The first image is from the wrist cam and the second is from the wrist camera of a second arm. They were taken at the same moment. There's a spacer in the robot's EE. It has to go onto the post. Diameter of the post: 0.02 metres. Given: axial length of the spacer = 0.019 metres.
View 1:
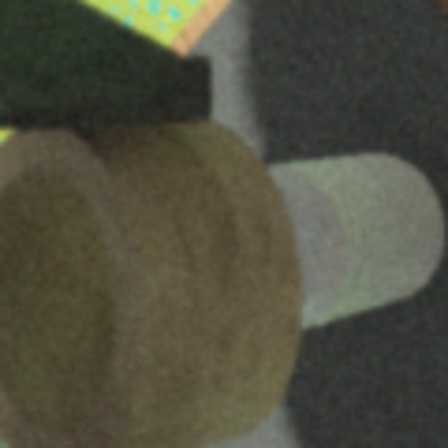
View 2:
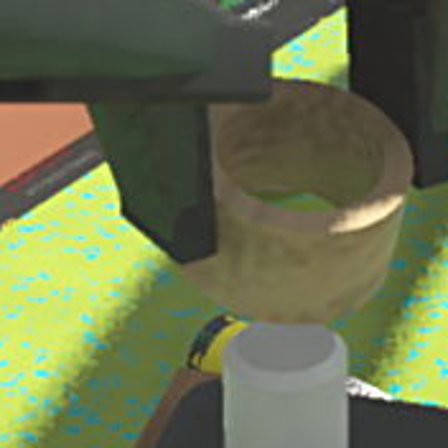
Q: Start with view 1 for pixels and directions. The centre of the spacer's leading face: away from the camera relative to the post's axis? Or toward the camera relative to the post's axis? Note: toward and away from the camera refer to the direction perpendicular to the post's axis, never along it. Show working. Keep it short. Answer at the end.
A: View 1: leading end at (197, 276), post at (265, 250)
View 2: leading end at (280, 243), post at (285, 343)
Let g be the gap along the axis, d the offset away from view 1's camera, and s the offset downward in view 1
s ≈ 1.2 mm
In view 1 it looks 7.8 mm out along the axis: 0.55 g + 0.83 d - 0.01 s = 7.8
In view 2 it looks 15.4 mm out along the axis: 0.83 g - 0.4 d + 0.39 s = 15.4
Solving: g = 17.1 mm, d = -1.9 mm
Answer: toward
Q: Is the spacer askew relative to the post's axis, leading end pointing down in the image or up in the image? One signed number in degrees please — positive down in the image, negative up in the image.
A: 3
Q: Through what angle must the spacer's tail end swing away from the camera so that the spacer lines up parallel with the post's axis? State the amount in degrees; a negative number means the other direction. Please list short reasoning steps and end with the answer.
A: If it were straight, the spacer would be seen about 37° from end-on
It's seen about 53° from end-on
Its tail end leans 53 - 37 = 16° away from the camera, so its leading end points toward the camera
Answer: -16
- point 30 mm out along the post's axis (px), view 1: (105, 284)
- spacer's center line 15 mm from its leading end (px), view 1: (79, 293)
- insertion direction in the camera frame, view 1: [0.55, 0.05, 0.83]
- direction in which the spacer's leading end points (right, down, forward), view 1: [0.76, 0.03, 0.64]
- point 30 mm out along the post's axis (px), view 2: (283, 176)
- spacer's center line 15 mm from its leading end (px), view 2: (295, 172)
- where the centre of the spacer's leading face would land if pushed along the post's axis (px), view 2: (282, 335)
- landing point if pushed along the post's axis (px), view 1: (281, 257)
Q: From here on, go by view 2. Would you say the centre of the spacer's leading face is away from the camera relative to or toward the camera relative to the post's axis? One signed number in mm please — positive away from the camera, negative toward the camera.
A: 2.2
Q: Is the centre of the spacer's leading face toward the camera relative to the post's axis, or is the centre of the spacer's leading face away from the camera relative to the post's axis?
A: away
